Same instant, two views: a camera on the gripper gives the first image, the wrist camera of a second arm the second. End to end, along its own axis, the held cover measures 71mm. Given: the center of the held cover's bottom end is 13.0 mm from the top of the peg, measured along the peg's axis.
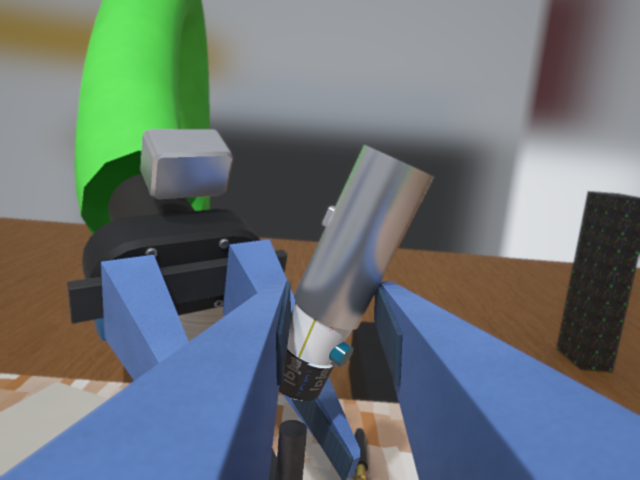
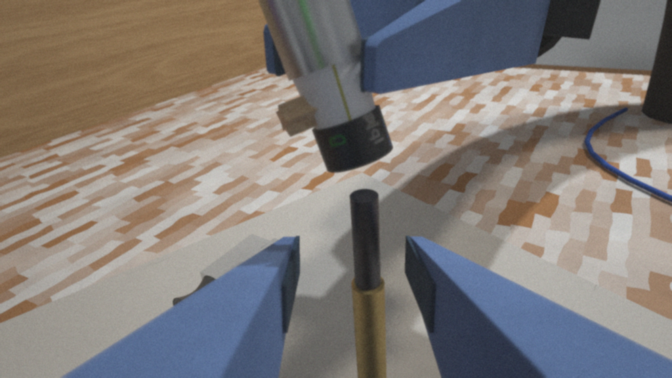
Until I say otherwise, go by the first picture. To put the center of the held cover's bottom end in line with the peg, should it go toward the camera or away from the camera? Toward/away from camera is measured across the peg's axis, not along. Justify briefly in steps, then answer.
The first picture: bottom at (291, 380), peg at (293, 428)
The second picture: bottom at (360, 159), peg at (364, 195)
Let g be the gap along the axis, d the offset away from the first picture's camera, and s the offset to the right in the first picture
s ≈ -1.4 mm
In the first picture it looks 12.8 mm out along the axis: 0.82 g + 0.57 d = 12.8
In the second picture it looks 9.5 mm out along the axis: 0.87 g - 0.42 d + 0.24 s = 9.5
Solving: g = 13.1 mm, d = 3.7 mm
So: toward

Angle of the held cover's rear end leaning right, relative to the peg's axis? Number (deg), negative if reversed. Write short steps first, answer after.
Bottom at (291, 380)
50 mm back along its center line: (365, 229)
If it were straight, that would be at (304, 213)
The difference has a component of 61.7 px right
At about 3.66 px/mm, that's 61.7 / 3.66 = 16.9 mm
Its rear end leans asin(16.9 / 50) = 20° that way, so its bottom points left
So: 20

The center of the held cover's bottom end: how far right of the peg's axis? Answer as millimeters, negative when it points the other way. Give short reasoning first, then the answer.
Bottom at (291, 380), peg at (293, 428)
Gap along the axis ≈ 13.0 mm
Pushed straight on, it lands at (288, 420)
Its miss has a component of 4.7 px left
Scale that way ≈ 3.37 px/mm
Offset = 4.7 / 3.37 = 1.4 mm
So: -1.4

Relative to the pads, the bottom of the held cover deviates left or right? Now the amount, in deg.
left, 24°

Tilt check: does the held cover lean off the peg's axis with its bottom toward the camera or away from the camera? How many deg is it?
away, 1°
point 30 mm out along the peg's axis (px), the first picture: (300, 332)
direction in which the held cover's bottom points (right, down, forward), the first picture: [-0.41, 0.89, 0.20]
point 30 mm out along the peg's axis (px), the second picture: (359, 90)
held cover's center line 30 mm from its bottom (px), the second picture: (319, 44)
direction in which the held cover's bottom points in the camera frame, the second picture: [0.34, 0.90, 0.26]
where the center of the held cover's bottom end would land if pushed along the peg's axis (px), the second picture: (362, 202)
